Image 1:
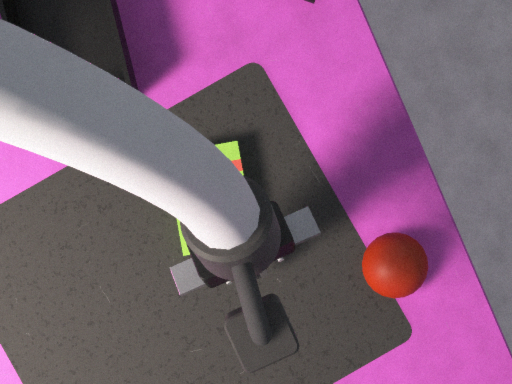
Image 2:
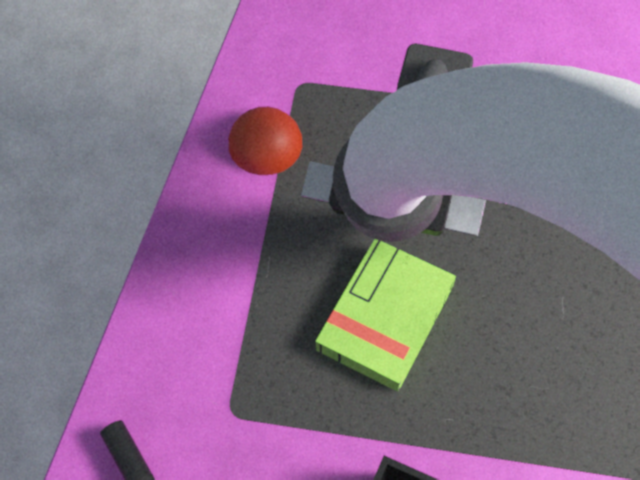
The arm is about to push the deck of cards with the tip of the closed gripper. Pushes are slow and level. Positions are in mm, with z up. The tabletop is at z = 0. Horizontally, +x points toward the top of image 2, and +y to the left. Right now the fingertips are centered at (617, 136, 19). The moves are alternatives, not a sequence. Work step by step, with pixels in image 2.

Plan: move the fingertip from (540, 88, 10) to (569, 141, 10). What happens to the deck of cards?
Center of mass: (386, 313)
Path: (472, 321) to (389, 281)
Looking along the push, its line passes 21 mm right of the center of mass.
Pushing on the right turns it counterclockwise.
Answer: It slides, and turns counterclockwise by about 40° (seen from above).

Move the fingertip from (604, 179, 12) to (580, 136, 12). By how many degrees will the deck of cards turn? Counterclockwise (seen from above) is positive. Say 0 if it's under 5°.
Center of mass: (386, 313)
Path: (332, 234) to (397, 265)
Looking along the push, its line passes 33 mm left of the center of mass.
Pushing on the left turns it clockwise.
Answer: -28

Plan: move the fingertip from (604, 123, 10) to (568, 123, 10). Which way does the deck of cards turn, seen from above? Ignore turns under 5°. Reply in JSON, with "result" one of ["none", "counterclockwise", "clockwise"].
Center of mass: (386, 313)
Path: (414, 234) to (417, 282)
Looking along the push, its line passes 22 mm left of the center of mass.
Pushing on the left turns it clockwise.
Answer: {"result": "clockwise"}

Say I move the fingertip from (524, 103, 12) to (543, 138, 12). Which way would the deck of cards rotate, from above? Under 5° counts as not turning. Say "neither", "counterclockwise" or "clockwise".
Center of mass: (386, 313)
Path: (451, 344) to (395, 317)
Looking along the push, its line passes 1 mm left of the center of mass.
That leaves almost no lever to turn it.
Answer: neither
